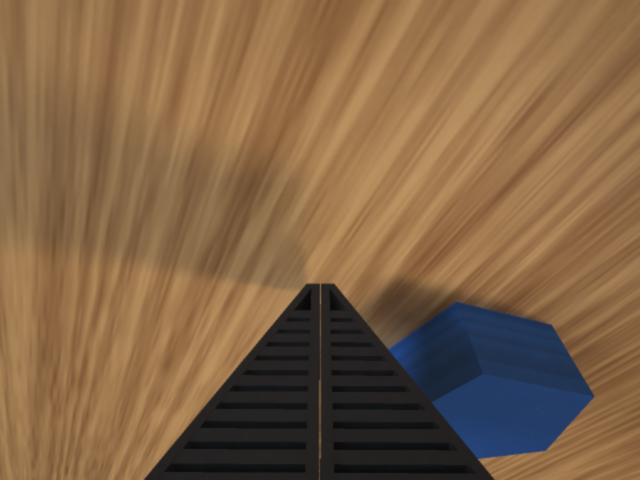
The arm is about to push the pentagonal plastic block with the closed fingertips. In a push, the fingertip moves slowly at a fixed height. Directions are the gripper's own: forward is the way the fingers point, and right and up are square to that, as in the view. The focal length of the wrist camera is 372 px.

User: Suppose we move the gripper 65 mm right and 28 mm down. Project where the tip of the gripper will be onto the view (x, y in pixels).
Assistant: (512, 359)

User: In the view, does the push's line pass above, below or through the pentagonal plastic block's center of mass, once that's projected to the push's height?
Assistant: Above it

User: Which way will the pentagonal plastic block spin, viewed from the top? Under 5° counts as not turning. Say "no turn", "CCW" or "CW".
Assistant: CW

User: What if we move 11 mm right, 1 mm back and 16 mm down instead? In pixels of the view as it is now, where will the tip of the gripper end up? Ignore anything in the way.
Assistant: (354, 339)

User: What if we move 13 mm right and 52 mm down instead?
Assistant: (353, 395)

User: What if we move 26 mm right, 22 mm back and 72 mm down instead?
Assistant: (389, 479)

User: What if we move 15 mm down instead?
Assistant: (320, 335)
